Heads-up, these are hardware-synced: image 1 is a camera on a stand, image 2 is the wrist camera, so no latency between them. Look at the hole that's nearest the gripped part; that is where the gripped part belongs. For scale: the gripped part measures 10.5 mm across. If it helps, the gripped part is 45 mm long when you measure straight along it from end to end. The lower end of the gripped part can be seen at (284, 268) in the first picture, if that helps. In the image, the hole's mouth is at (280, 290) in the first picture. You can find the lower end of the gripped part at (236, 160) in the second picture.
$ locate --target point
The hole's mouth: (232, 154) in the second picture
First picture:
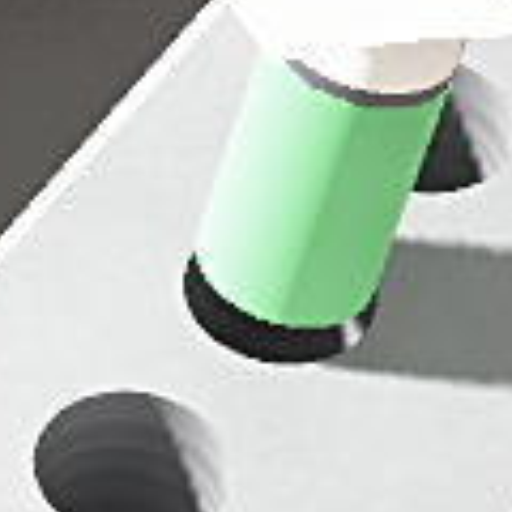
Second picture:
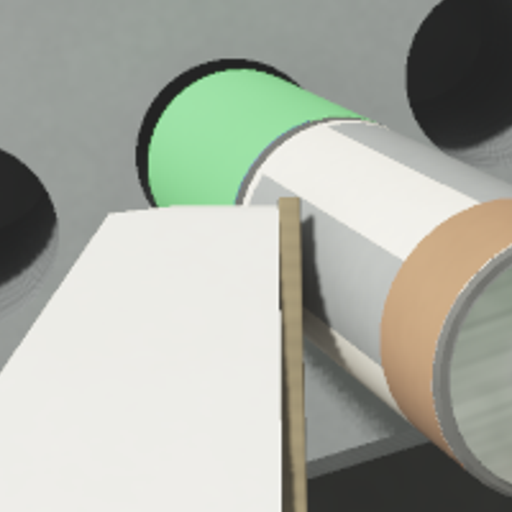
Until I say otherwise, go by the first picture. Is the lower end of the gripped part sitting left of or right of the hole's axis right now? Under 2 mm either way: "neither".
neither
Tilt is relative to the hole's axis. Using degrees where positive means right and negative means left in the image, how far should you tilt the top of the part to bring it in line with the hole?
-7°
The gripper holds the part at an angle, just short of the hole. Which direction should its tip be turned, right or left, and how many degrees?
Right, 7 degrees
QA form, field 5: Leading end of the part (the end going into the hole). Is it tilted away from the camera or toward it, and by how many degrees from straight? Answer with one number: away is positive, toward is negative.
-7°
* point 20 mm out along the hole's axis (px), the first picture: (320, 57)
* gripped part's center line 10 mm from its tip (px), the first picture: (328, 142)
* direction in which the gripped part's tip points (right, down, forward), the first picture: [-0.12, 0.72, 0.68]
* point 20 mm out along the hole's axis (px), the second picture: (274, 221)
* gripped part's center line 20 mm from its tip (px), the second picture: (352, 233)
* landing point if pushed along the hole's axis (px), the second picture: (232, 154)
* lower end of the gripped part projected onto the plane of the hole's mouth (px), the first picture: (280, 290)
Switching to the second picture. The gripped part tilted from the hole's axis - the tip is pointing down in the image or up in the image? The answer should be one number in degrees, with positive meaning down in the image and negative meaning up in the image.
-1
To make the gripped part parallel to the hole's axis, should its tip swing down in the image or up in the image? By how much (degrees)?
1° down
